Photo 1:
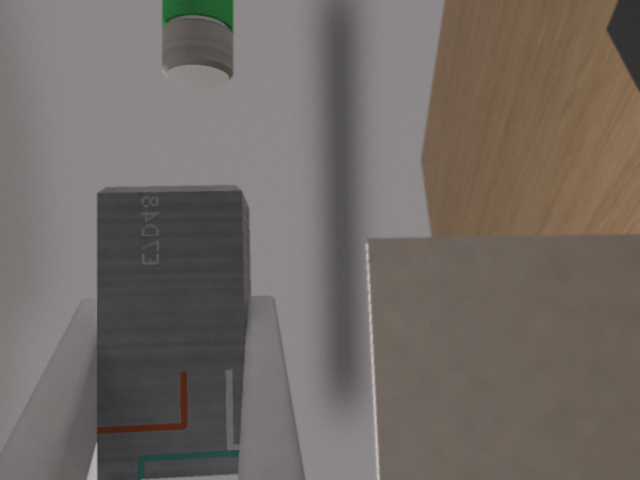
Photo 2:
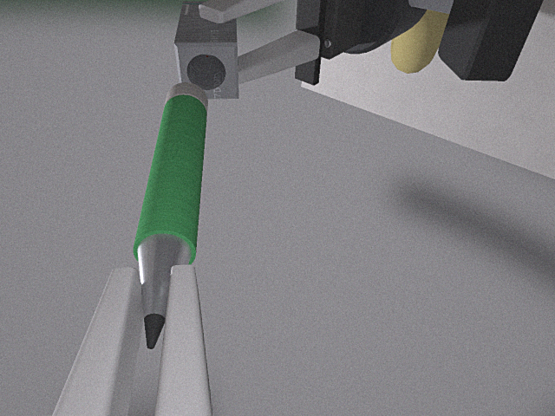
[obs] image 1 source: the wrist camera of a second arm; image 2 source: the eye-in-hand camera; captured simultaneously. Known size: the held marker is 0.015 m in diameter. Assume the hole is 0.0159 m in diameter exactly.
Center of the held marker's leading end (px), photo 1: (198, 76)
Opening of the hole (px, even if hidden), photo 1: (185, 195)
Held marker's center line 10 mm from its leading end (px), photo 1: (198, 31)
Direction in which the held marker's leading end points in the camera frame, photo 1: [0.02, 1.00, -0.07]
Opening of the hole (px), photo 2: (206, 72)
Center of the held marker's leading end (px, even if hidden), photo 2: (187, 100)
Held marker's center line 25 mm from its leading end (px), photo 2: (182, 136)
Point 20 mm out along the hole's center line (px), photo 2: (204, 96)
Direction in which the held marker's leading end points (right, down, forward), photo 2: [-0.07, -0.65, 0.75]
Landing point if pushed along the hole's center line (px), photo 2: (191, 68)
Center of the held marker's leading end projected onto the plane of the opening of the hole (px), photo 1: (199, 199)

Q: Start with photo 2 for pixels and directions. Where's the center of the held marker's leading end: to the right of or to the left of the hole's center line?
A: Left

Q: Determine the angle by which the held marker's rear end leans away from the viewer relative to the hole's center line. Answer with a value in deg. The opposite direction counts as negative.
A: -1

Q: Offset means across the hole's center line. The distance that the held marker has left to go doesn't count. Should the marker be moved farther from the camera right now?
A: Yes

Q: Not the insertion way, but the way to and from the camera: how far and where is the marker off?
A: 0.9 mm too close to the camera

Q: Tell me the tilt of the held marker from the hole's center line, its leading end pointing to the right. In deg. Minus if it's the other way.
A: 0
